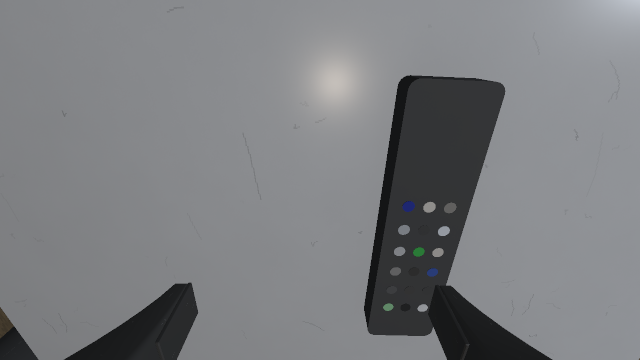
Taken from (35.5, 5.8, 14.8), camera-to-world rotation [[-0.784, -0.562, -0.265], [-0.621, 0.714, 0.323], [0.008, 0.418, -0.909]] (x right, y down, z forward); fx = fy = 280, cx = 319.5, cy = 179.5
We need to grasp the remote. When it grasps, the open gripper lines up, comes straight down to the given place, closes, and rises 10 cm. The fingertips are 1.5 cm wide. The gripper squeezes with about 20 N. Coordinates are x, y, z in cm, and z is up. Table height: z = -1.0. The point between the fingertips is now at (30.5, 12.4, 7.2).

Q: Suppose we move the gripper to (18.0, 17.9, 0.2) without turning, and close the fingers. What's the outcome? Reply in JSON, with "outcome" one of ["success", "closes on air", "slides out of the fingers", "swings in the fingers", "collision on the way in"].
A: {"outcome": "closes on air"}

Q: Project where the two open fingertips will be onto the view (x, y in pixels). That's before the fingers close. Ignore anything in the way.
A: (343, 339) and (454, 340)
